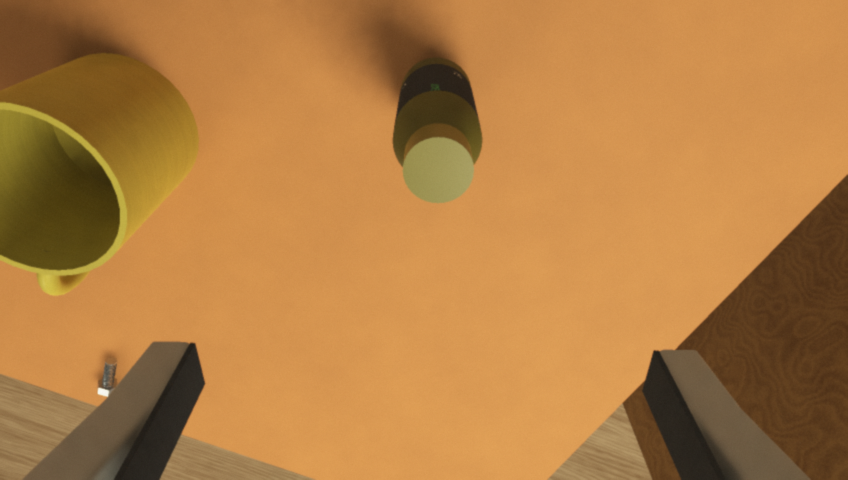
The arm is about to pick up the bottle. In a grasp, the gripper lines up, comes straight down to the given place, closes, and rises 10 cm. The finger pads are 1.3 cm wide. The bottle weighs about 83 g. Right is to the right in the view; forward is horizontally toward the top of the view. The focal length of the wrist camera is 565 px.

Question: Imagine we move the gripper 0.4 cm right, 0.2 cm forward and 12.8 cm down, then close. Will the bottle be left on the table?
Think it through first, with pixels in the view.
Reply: Open fingertips: (316, 150) and (557, 153)
Their height above the table: 8.9 cm
Way in: clear.
The fingers overlap it by 2.0 cm from their tips.
Width at the pads: 2.8 cm
Once gripped, the pads press on it about 10° from head-on.
Weight: about 83 g
Center of mass: (436, 122), 0.0 cm horizontally from the middle of where it's gripped
The pads can hold that.
Answer: No.
